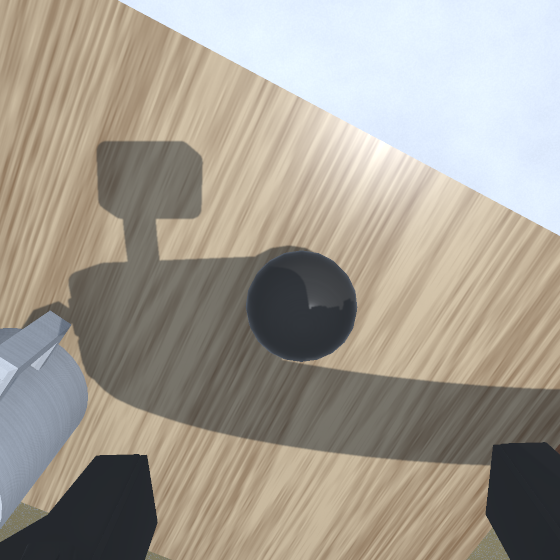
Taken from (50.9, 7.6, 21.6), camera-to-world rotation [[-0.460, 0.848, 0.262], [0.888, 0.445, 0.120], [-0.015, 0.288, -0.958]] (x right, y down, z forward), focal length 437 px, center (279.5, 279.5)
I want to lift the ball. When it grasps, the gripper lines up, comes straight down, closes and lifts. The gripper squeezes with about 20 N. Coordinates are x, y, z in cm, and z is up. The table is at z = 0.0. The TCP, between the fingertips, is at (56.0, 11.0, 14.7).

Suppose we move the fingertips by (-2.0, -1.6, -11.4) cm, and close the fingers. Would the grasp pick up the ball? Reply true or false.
false

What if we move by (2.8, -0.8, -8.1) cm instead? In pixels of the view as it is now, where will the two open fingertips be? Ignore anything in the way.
(167, 376) and (333, 370)
